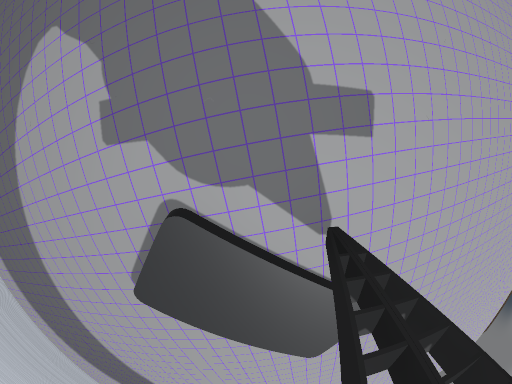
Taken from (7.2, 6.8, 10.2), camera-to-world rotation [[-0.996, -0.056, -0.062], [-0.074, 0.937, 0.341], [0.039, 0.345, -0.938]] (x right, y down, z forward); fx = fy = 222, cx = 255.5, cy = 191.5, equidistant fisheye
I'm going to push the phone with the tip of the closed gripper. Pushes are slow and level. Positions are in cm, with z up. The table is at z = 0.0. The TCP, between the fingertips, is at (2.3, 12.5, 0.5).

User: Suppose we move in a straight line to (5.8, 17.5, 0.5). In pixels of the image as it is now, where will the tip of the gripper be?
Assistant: (260, 301)

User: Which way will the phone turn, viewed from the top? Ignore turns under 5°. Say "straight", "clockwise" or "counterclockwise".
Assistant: counterclockwise

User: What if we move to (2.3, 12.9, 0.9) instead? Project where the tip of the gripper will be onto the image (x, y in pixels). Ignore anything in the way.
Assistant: (332, 245)

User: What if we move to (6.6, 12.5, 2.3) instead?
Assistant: (253, 254)

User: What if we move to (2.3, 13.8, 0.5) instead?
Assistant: (326, 255)
